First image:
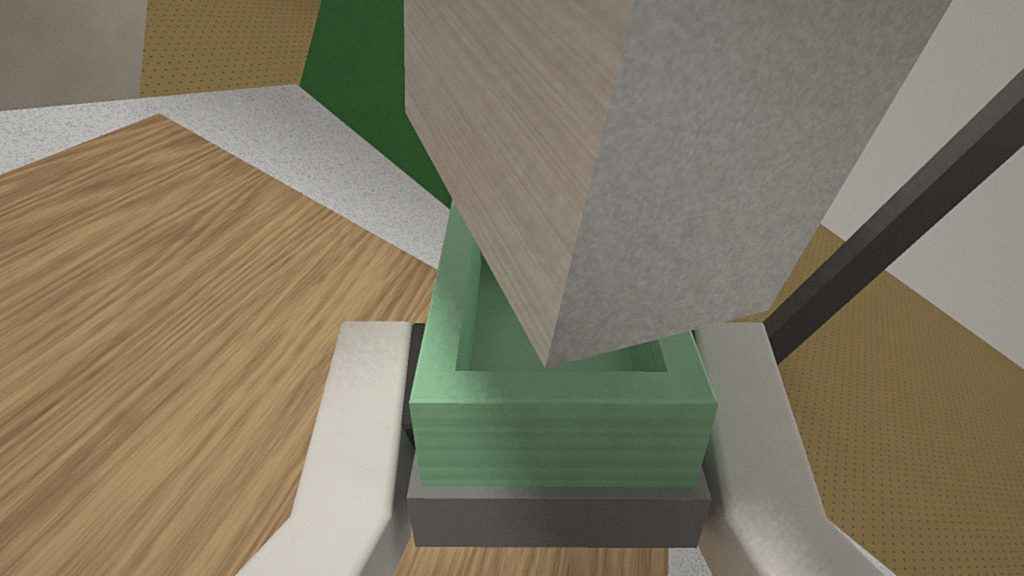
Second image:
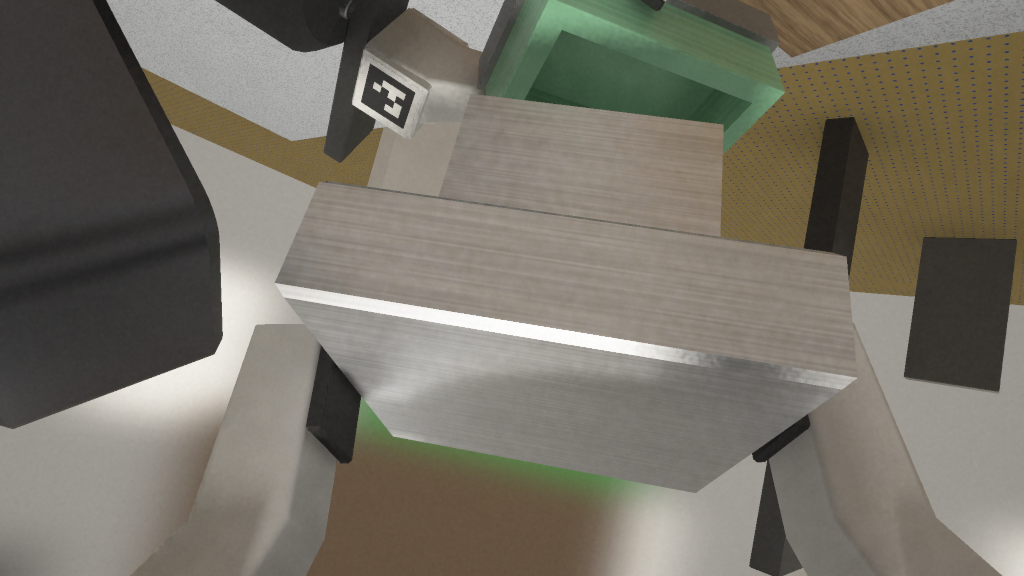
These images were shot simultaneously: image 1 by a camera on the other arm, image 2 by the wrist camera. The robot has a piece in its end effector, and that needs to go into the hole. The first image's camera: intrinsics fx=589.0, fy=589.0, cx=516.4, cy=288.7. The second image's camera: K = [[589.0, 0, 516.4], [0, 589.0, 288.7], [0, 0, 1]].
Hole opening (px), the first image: (552, 266)
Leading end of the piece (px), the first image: (560, 196)
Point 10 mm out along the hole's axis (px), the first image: (555, 200)
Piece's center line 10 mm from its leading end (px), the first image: (578, 110)
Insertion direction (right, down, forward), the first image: [0.00, 0.82, 0.57]
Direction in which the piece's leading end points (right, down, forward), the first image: [-0.12, 0.72, 0.69]
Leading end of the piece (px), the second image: (588, 155)
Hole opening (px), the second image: (629, 113)
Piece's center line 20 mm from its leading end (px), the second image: (572, 248)
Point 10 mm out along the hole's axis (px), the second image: (635, 149)
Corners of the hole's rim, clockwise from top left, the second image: (561, 29), (752, 103), (681, 176), (511, 123)
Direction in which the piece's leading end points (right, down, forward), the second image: [0.19, -0.86, 0.47]
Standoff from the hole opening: 16 mm
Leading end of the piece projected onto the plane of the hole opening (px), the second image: (583, 96)
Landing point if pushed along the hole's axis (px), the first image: (555, 314)
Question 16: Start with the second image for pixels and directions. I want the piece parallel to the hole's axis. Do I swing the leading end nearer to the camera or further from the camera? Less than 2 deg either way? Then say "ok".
ok
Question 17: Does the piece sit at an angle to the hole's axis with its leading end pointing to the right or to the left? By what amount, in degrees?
11 deg right
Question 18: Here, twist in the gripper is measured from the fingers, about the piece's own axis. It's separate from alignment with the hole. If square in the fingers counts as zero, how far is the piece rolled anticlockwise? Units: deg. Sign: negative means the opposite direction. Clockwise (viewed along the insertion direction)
1
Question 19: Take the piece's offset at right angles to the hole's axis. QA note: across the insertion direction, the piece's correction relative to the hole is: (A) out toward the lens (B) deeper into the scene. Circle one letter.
B
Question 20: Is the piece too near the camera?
Yes
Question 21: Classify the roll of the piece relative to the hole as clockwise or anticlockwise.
Anticlockwise
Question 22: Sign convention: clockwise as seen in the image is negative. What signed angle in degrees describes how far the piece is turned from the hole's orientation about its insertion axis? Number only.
23
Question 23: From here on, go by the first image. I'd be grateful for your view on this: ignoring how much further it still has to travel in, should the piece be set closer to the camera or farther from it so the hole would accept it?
farther
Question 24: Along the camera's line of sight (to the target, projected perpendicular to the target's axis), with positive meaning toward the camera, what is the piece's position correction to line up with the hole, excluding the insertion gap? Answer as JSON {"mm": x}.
{"mm": -11}
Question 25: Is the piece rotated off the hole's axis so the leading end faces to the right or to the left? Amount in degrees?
8 deg left
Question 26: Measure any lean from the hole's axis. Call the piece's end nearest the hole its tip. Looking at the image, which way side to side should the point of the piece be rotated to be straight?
Right
